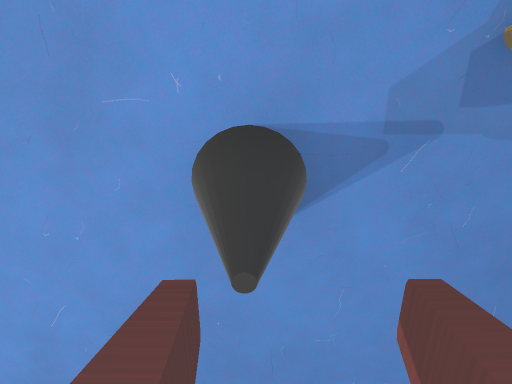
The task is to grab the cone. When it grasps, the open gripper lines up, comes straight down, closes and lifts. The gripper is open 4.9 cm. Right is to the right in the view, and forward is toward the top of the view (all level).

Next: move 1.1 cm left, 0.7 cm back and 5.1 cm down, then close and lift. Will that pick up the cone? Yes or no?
Yes

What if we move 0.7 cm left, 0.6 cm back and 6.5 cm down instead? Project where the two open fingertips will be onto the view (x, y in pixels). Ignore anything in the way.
[204, 207] and [327, 207]

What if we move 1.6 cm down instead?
[206, 267] and [381, 267]
